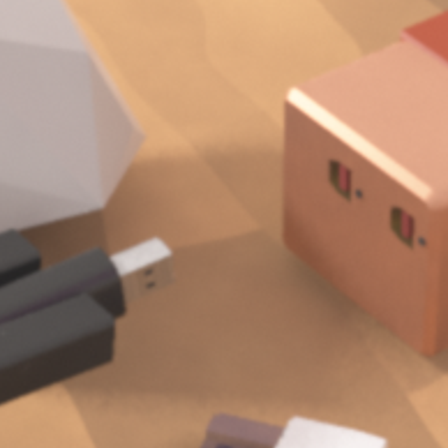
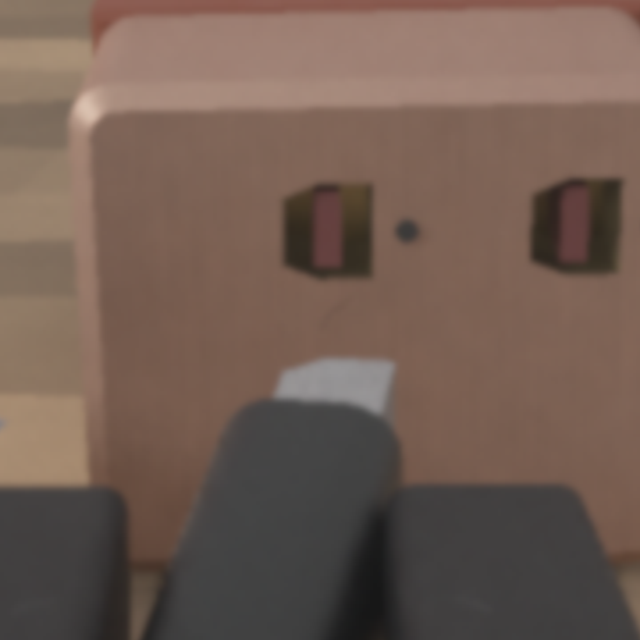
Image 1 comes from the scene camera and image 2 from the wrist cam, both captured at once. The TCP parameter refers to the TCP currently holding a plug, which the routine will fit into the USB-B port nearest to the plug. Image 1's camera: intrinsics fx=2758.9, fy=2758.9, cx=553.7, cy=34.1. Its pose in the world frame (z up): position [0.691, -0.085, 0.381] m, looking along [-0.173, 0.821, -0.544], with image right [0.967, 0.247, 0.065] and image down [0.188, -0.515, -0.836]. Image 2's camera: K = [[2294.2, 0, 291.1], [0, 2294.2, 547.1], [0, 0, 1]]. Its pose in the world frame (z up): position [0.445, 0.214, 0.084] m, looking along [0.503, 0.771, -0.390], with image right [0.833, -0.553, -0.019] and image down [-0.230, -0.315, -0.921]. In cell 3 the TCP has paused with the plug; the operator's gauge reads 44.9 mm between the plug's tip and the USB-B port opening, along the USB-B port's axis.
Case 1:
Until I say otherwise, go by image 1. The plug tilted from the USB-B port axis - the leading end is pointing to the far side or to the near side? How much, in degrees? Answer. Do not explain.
12 degrees to the near side
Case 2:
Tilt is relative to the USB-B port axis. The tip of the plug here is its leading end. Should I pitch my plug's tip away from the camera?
Yes.
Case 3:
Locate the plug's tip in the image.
[166, 257]
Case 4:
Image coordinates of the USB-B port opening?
[339, 178]
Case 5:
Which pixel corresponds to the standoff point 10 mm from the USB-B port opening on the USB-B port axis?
[302, 195]
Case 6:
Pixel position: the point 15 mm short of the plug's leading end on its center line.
[99, 286]
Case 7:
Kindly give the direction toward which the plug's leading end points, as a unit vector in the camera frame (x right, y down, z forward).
[0.84, -0.35, 0.41]
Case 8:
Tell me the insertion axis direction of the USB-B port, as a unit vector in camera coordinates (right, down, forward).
[0.74, -0.33, 0.59]
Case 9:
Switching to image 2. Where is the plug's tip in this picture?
[339, 412]
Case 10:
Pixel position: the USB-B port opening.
[327, 232]
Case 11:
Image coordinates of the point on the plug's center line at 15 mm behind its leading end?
[305, 524]
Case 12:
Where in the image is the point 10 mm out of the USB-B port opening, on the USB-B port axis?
[330, 264]
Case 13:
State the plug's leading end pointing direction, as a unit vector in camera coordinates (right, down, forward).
[0.16, -0.50, 0.85]
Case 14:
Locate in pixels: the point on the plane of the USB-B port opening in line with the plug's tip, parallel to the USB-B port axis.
[327, 232]
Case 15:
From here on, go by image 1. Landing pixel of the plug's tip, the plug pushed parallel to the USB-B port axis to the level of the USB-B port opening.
[339, 178]
